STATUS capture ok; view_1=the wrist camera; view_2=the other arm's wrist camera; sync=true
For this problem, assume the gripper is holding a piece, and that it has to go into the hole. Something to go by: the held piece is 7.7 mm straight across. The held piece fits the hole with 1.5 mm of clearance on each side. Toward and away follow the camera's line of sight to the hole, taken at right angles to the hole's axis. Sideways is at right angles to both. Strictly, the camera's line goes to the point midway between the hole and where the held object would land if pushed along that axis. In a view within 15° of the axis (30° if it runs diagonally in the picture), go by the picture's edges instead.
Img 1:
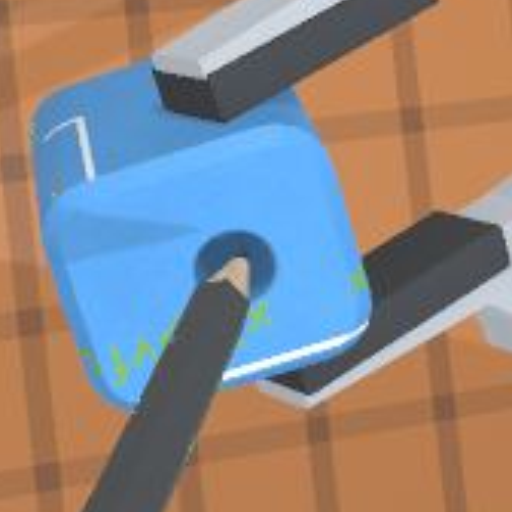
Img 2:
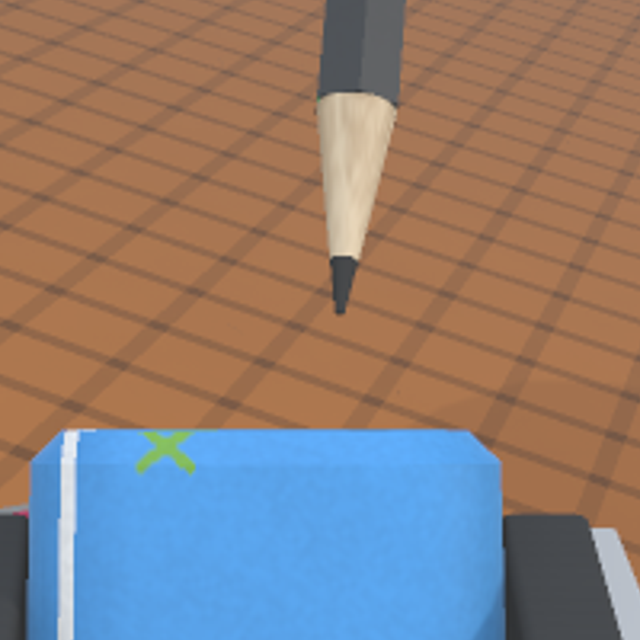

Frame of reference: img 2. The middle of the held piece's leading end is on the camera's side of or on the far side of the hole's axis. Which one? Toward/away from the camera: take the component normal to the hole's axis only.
camera's side

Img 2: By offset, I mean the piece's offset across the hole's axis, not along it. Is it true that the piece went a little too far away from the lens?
No

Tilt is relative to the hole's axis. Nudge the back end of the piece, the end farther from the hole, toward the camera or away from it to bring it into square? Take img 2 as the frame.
Toward the camera

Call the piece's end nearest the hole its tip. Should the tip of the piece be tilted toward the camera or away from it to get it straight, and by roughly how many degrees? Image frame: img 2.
Away from the camera, 17°
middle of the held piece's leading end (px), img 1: [245, 252]
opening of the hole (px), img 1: [235, 270]
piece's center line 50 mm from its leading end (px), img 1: [164, 426]
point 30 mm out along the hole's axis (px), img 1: [269, 370]
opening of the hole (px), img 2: [263, 430]
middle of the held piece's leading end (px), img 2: [339, 313]
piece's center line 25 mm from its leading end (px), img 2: [362, 32]
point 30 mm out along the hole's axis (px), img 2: [262, 54]
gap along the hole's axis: 9.0 mm
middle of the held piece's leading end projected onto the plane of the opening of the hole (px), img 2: [341, 430]
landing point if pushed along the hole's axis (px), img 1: [235, 226]

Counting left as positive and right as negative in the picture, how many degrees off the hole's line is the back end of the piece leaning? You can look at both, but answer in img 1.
17°
